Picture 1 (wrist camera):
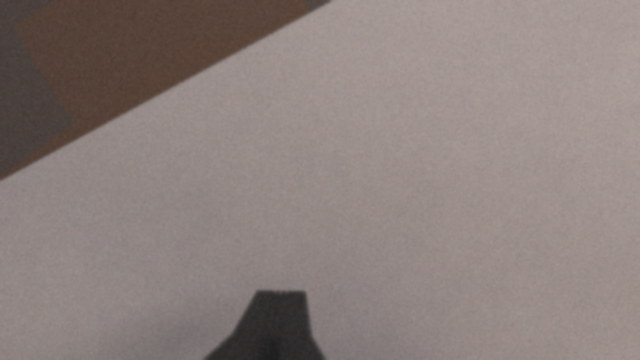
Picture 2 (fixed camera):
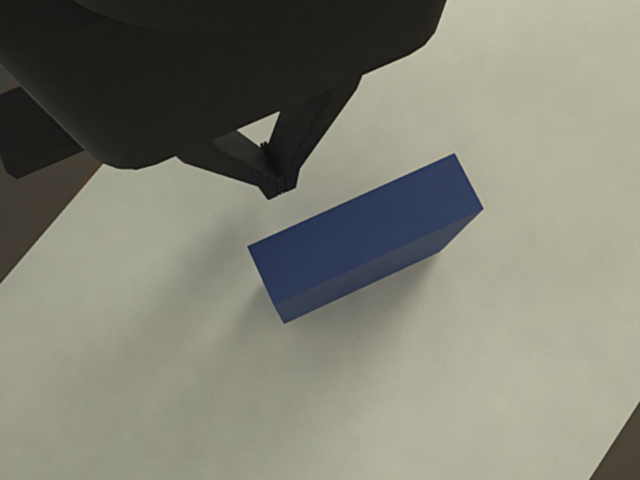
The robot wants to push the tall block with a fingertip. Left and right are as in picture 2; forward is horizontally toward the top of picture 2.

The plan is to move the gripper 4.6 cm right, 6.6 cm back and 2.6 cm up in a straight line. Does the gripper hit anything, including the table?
Yes
